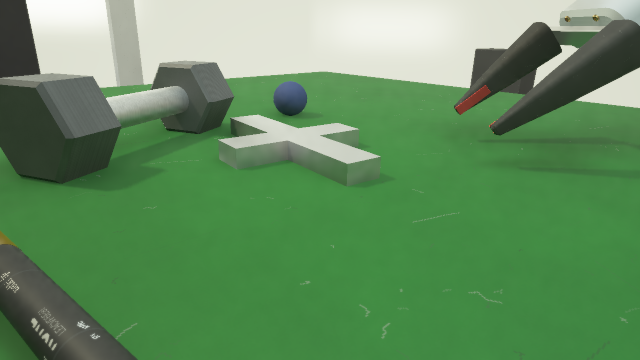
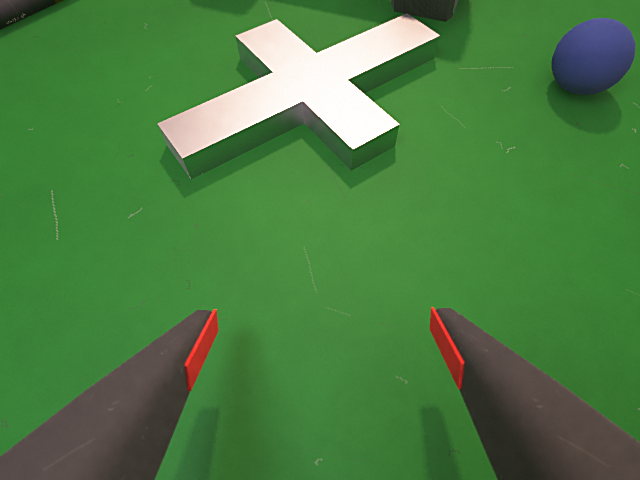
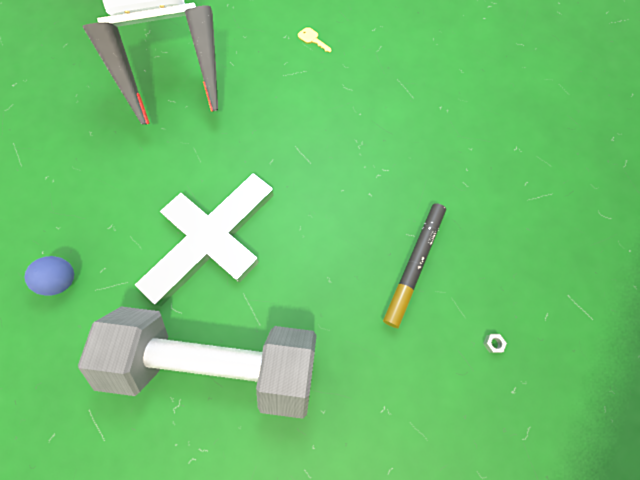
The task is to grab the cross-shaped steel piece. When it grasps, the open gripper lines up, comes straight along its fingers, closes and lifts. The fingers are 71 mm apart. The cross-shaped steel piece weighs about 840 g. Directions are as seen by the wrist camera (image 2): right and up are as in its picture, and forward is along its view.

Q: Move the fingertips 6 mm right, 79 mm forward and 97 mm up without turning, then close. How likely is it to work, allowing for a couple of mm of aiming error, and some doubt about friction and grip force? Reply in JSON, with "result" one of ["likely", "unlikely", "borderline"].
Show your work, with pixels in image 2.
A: Open fingertips: (266, 106) and (402, 104)
Their height above the table: 11 mm
Way in: a finger hits the cross-shaped steel piece at (264, 114).
Answer: {"result": "unlikely"}

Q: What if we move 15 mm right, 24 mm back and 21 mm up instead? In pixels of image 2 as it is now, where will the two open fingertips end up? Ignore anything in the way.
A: (250, 262) and (506, 259)

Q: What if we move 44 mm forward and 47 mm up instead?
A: (242, 193) and (403, 191)
